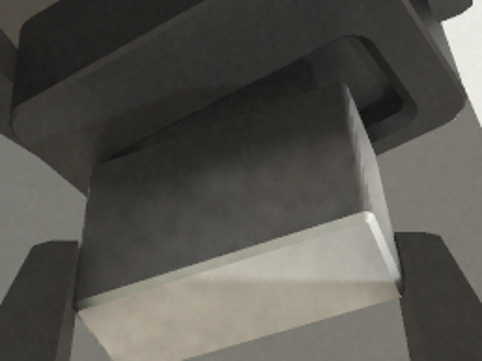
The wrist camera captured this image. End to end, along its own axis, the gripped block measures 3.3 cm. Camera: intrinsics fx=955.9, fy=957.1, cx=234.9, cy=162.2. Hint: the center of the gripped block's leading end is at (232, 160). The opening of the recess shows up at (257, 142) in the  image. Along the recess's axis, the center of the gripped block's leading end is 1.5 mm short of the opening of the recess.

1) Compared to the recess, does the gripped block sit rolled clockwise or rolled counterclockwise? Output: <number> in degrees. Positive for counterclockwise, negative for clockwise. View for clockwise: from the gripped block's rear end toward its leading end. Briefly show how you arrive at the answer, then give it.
Across its leading end, its midline runs from (117, 199) to (355, 119)
Matched to the recess, that would run from (129, 214) to (345, 102)
So it's rolled about 11° clockwise
So: -11
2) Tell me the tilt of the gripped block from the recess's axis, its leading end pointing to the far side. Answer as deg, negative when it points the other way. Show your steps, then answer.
If it were straight, the gripped block would be seen about 47° from end-on
It's seen about 39° from end-on
Its rear end leans 47 - 39 = 8° to the near side, so its leading end points to the far side
So: 8
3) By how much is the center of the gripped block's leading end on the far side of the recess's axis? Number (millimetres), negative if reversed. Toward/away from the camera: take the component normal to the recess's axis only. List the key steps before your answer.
Leading end at (232, 160), recess at (257, 142)
Gap along the axis ≈ 1.5 mm
Pushed straight in, it lands at (232, 154)
Its miss has a component of 9.5 px to the far side
Scale that way ≈ 4.06 px/mm
Offset = 9.5 / 4.06 = 2.3 mm
So: 2.3
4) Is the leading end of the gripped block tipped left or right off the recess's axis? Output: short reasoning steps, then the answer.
Leading end at (232, 160)
30 mm back along its center line: (238, 290)
If it were straight, that would be at (247, 308)
The difference has a component of 7.1 px left
At about 6.8 px/mm, that's 7.1 / 6.8 = 1.0 mm
Its rear end leans asin(1.0 / 30) = 2° that way, so its leading end points right
So: Right
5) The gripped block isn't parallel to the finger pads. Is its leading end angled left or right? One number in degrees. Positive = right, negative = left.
-1
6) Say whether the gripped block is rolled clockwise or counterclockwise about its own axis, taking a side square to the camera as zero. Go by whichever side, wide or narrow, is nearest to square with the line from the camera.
Counterclockwise
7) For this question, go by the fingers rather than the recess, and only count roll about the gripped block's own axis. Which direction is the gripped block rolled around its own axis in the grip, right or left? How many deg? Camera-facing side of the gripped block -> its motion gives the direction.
21 degrees left
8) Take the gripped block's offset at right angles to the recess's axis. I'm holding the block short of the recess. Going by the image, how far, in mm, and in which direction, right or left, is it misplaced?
4.5 mm, left
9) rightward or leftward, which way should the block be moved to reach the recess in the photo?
rightward
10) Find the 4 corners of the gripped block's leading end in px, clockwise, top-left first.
(96, 167), (340, 82), (369, 154), (137, 230)
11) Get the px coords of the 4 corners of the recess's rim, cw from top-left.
(107, 167), (355, 39), (410, 116), (175, 227)
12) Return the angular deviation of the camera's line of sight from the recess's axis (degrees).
46
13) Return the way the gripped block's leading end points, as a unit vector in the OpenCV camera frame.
[-0.03, -0.63, 0.78]
